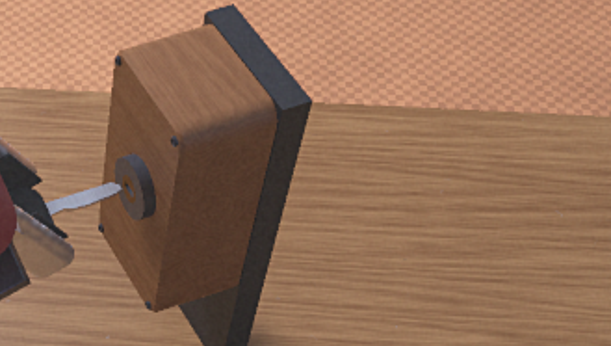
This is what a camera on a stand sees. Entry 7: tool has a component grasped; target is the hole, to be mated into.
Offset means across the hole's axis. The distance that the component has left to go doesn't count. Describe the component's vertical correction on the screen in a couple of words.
Move it down

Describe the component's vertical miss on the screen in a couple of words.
Too far up

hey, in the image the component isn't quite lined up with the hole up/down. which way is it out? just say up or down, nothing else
up
